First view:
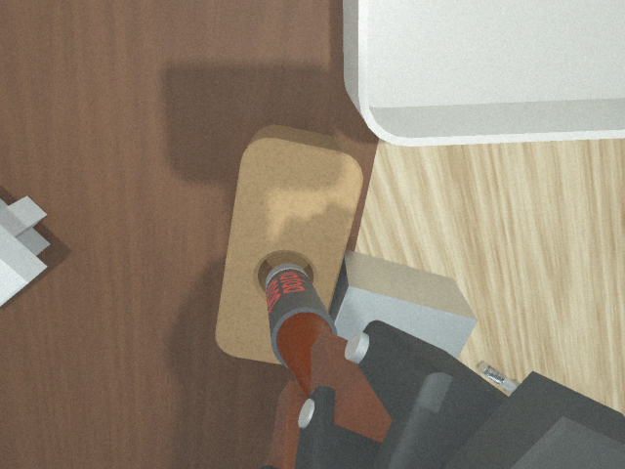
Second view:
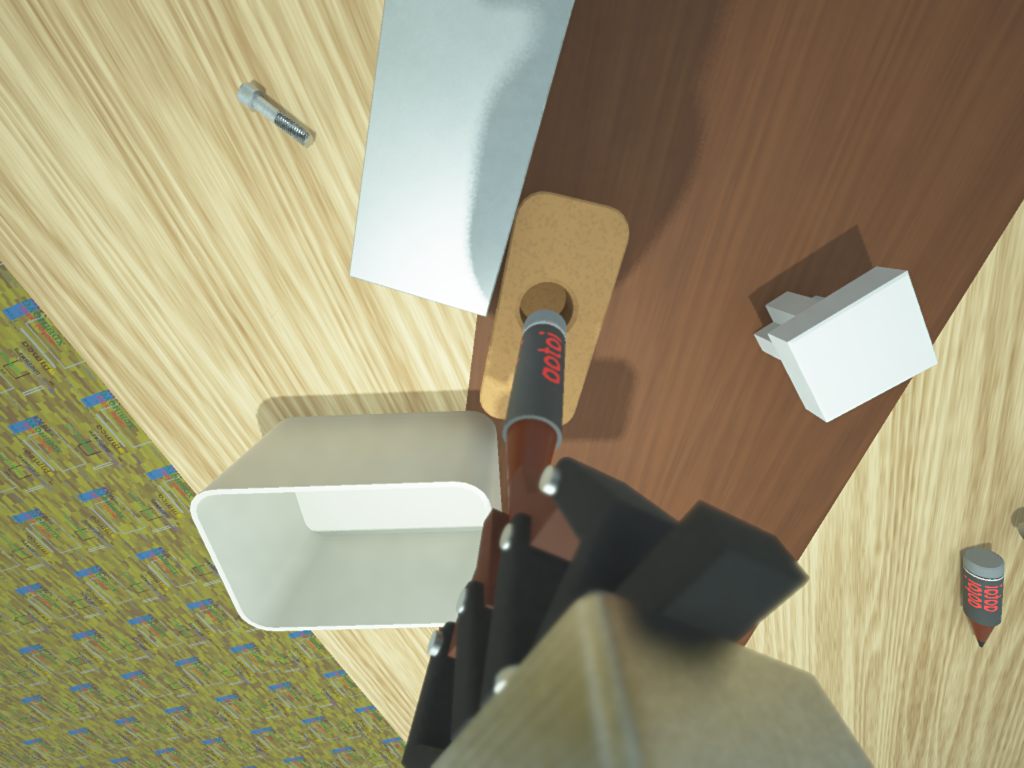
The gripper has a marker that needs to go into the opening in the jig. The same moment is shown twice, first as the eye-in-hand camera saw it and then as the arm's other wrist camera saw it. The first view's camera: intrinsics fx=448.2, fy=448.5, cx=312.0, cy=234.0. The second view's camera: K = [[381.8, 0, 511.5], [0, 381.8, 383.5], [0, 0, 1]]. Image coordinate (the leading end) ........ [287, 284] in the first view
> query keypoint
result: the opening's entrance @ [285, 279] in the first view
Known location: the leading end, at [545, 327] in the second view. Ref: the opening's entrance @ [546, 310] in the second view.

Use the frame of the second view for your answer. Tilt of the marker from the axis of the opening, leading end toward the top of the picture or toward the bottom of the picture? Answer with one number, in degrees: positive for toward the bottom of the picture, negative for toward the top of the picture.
-16.2
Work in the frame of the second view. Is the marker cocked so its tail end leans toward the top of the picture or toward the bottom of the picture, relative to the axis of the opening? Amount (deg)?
Down, 16.2°
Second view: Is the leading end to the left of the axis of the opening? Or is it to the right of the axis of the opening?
Left
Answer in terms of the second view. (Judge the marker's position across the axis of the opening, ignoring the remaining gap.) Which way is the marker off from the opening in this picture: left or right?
left
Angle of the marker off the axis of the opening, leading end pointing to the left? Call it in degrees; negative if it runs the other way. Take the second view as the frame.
-7.5
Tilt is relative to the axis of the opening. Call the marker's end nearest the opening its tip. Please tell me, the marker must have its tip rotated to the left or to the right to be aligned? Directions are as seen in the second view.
To the left.
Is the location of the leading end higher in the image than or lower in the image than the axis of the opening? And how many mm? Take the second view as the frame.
Lower, 4 mm
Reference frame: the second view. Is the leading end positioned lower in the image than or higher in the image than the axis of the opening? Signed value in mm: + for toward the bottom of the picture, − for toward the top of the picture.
+4
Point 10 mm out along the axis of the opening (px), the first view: [284, 291]
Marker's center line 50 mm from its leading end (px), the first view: [299, 324]
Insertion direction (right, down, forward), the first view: [0.00, -0.40, 0.92]
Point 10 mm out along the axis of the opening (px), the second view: [548, 315]
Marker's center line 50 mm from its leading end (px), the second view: [535, 406]
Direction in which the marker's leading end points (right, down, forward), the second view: [0.13, -0.64, 0.76]
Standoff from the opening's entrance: 12 mm
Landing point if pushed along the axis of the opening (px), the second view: [543, 320]
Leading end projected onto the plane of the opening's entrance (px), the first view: [288, 270]
